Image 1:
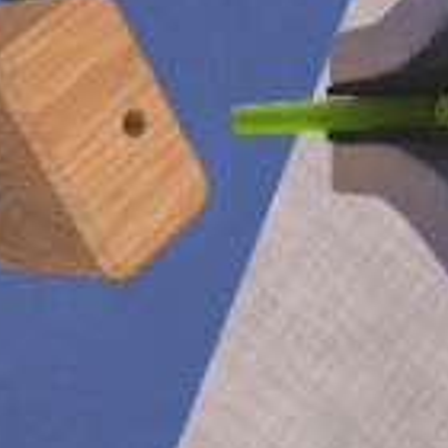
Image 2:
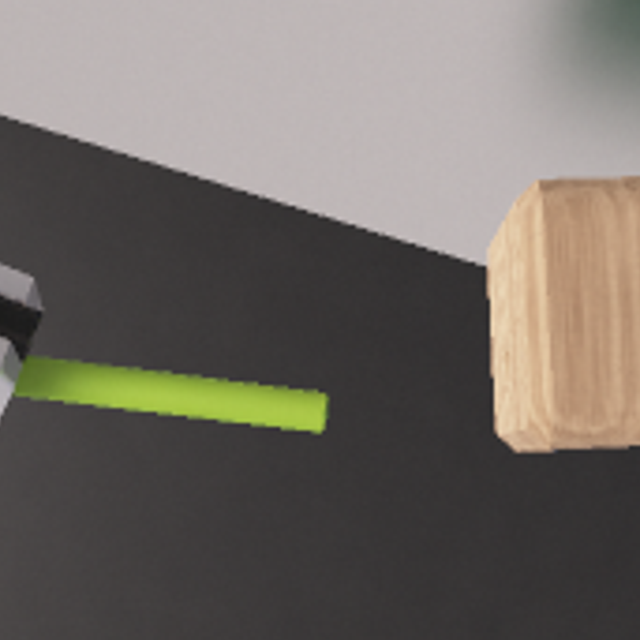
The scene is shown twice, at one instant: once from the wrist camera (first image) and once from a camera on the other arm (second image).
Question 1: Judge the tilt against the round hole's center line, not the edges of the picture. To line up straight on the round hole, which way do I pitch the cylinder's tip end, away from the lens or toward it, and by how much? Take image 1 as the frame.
Toward the lens, 11°
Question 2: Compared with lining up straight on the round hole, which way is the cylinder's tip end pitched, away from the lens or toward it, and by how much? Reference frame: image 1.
Away from the lens, 11°
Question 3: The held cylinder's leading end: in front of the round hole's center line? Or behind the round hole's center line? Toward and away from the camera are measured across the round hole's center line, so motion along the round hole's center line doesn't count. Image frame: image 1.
behind
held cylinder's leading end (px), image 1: [240, 119]
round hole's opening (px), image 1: [136, 123]
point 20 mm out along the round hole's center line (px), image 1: [221, 119]
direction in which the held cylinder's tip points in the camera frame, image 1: [-0.54, 0.00, 0.84]
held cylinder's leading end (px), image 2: [326, 412]
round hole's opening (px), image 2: [506, 368]
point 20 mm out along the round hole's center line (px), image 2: [317, 377]
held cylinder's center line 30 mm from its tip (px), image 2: [32, 376]
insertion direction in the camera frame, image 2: [0.99, -0.04, 0.12]
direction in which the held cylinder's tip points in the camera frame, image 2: [0.97, 0.13, 0.21]
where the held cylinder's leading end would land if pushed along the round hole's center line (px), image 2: [506, 404]
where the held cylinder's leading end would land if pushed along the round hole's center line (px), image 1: [157, 123]
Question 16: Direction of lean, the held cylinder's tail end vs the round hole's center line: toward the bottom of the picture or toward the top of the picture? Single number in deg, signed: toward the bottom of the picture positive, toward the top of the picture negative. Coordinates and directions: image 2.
-10
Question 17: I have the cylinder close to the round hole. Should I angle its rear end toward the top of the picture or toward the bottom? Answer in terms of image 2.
Bottom
